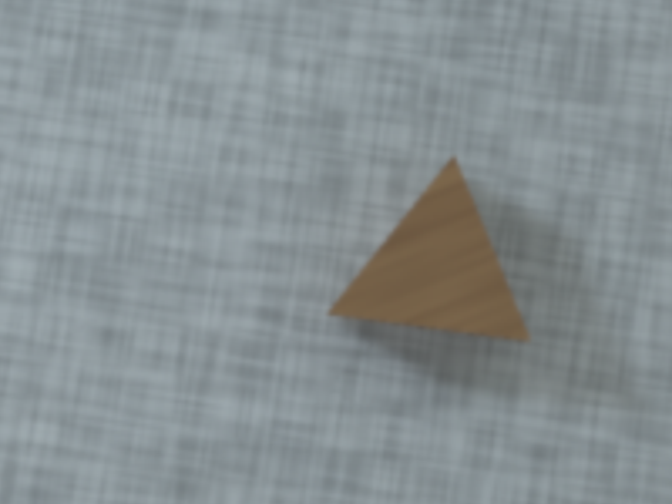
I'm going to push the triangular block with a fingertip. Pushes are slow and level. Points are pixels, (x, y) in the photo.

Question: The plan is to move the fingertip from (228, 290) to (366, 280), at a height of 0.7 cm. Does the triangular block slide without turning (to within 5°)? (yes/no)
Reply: no
